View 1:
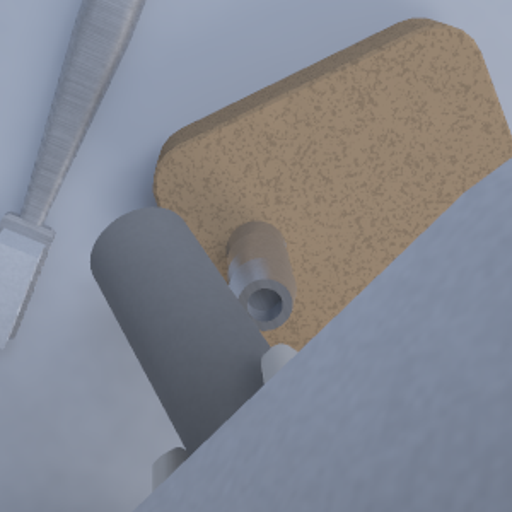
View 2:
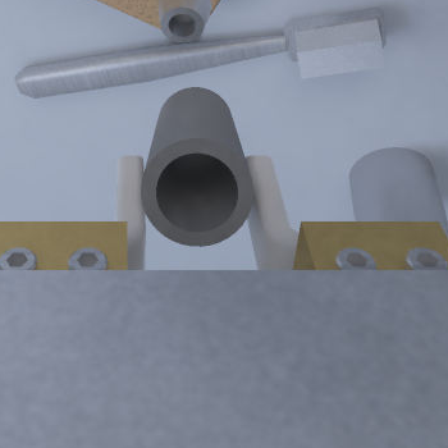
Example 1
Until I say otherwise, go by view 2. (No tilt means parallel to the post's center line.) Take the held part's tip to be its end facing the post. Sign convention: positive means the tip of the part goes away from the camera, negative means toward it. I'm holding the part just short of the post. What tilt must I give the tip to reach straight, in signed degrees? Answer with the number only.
-32
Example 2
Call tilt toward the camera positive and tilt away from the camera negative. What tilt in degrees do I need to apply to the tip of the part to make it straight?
+32°
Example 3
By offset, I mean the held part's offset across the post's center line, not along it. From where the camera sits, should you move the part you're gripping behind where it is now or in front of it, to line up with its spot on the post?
In front
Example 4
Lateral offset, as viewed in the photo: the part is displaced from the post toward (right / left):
Right
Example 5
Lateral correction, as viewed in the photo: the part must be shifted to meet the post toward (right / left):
Left
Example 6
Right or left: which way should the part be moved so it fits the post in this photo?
left
